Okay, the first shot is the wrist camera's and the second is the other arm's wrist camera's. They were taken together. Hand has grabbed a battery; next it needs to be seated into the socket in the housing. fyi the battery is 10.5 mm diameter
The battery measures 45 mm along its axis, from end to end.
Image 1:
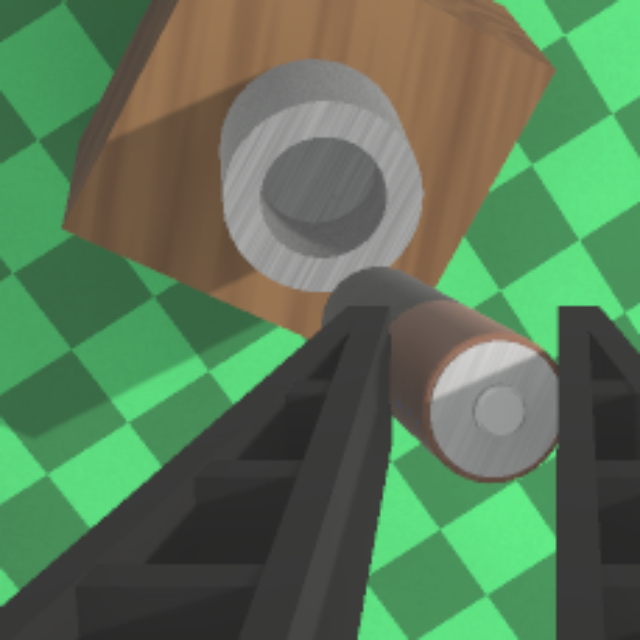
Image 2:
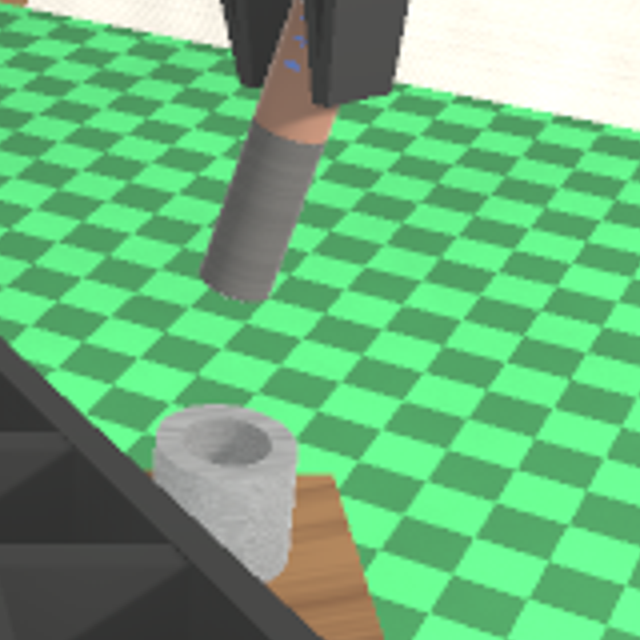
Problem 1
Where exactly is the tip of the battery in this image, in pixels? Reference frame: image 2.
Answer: (233, 285)

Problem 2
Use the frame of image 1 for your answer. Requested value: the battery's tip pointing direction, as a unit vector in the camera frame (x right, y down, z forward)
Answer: [-0.28, -0.05, 0.96]

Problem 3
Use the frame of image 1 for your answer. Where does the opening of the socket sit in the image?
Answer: (324, 198)

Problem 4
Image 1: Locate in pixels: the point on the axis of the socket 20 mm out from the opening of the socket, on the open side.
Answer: (338, 260)

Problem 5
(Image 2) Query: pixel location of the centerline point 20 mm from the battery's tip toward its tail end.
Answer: (277, 161)

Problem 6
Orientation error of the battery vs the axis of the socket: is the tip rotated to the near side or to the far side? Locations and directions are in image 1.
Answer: far side

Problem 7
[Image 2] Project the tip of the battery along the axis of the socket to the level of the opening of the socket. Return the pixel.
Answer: (220, 455)

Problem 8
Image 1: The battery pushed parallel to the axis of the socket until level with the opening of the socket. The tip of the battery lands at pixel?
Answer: (351, 225)

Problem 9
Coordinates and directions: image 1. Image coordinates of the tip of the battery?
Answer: (377, 323)

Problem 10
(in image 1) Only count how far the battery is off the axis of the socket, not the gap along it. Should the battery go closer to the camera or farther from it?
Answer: Closer

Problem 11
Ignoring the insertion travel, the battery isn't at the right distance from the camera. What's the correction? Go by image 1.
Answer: Bring it closer to the camera.

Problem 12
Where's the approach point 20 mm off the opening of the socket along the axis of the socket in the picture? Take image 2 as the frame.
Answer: (235, 325)

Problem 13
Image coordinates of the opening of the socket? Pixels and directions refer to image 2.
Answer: (226, 441)

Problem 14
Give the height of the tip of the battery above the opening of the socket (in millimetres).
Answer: 28.9

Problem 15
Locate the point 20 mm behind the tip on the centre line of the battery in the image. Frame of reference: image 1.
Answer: (423, 356)

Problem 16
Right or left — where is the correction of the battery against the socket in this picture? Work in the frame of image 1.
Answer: Left
